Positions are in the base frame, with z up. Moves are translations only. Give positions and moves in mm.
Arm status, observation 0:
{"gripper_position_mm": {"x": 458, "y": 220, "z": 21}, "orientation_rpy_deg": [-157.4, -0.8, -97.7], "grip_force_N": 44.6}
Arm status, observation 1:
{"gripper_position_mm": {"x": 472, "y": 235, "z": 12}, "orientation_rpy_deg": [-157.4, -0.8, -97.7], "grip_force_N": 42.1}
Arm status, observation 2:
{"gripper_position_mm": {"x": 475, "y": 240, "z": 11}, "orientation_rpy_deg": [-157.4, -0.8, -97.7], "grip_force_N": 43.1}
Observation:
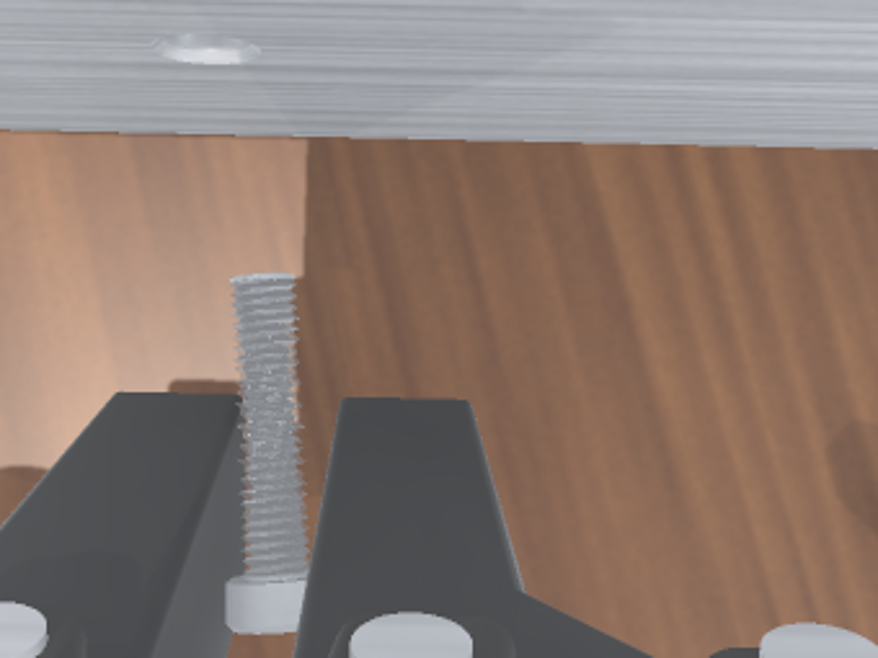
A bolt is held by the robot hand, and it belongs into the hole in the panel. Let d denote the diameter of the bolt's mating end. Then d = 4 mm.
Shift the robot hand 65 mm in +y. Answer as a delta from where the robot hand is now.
{"x": 0, "y": 65, "z": 0}
